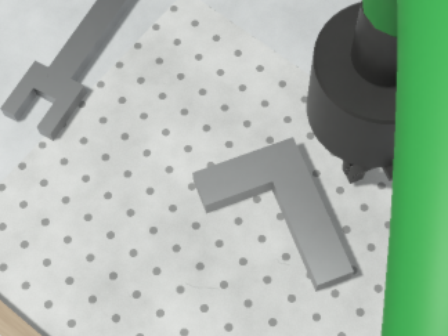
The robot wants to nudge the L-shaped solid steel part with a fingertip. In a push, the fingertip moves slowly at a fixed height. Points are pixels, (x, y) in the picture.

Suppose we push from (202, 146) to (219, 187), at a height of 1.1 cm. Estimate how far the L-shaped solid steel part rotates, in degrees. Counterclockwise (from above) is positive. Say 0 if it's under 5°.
13
